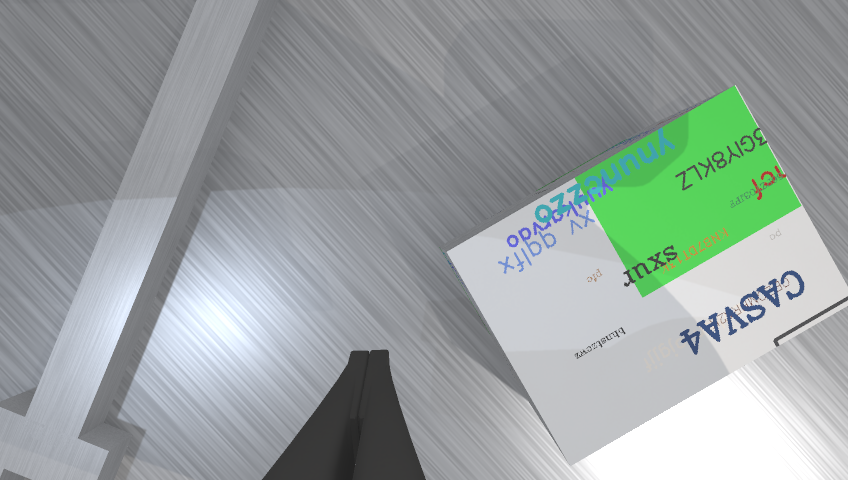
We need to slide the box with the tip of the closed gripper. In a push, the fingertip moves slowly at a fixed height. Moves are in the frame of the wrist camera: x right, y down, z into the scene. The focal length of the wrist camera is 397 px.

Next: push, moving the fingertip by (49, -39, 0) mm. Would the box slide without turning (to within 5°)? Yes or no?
No

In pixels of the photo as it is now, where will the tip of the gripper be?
(523, 250)

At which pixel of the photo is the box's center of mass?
(614, 269)

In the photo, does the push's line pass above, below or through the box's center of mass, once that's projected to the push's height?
Above it
